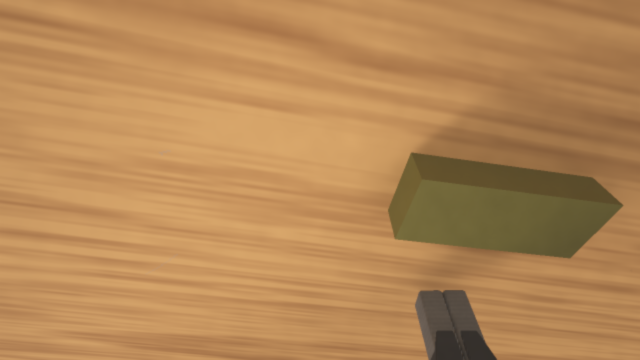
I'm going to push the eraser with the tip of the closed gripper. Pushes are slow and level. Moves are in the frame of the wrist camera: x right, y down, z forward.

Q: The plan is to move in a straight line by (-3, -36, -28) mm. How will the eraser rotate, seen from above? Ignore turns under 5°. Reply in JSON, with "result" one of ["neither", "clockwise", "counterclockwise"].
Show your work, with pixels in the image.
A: The push goes from (439, 297) to (470, 192).
In the image, it goes mostly up.
The center of mass is at (494, 208).
The push's line passes left of the center of mass.
Pushing up, left of the center of mass, turns it clockwise.
Answer: {"result": "clockwise"}
